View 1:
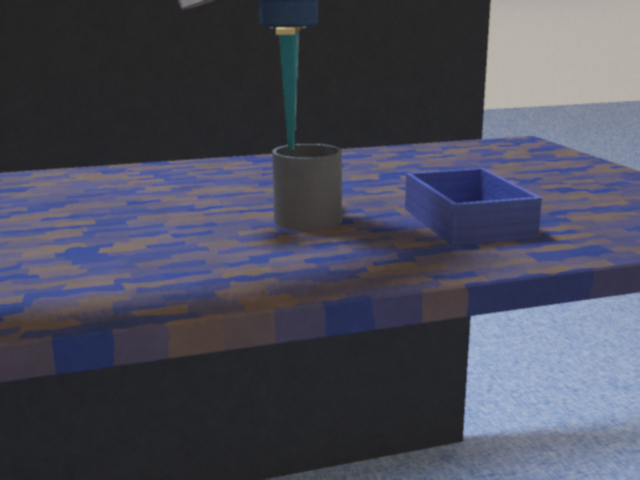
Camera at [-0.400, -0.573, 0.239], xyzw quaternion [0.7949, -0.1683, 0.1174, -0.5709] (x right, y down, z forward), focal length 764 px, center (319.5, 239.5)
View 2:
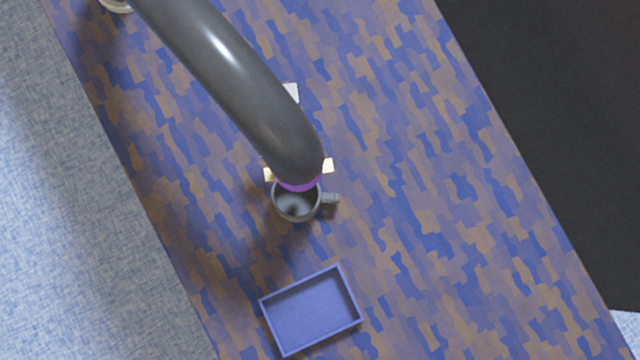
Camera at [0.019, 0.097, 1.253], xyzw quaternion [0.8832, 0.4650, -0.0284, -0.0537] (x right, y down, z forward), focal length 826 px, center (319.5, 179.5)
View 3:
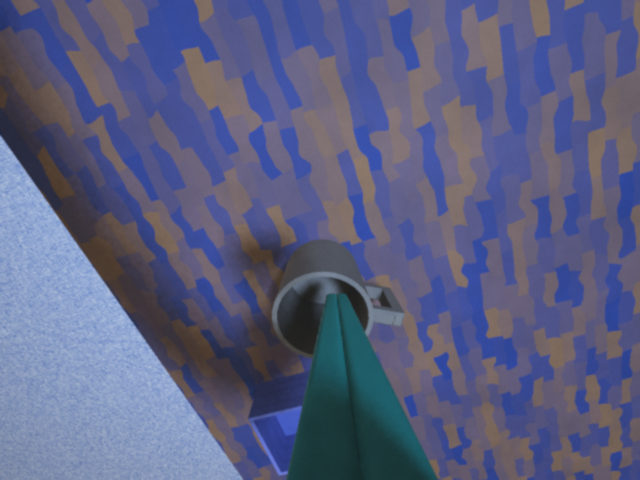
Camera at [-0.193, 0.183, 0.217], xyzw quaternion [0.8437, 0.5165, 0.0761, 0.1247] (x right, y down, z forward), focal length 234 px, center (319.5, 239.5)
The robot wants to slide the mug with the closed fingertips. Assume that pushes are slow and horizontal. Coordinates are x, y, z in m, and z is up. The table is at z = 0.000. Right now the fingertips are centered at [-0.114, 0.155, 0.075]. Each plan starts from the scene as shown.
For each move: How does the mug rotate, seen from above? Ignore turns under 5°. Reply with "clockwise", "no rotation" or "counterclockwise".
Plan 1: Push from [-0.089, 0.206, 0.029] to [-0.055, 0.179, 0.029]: clockwise
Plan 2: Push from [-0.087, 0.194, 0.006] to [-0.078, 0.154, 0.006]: clockwise
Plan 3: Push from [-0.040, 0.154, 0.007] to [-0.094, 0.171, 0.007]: counterclockwise
